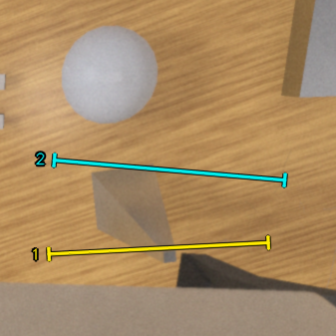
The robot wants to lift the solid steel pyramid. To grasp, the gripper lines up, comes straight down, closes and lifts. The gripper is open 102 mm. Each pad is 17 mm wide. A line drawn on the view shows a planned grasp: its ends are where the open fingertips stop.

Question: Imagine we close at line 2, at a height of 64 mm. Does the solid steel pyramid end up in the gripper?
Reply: No.
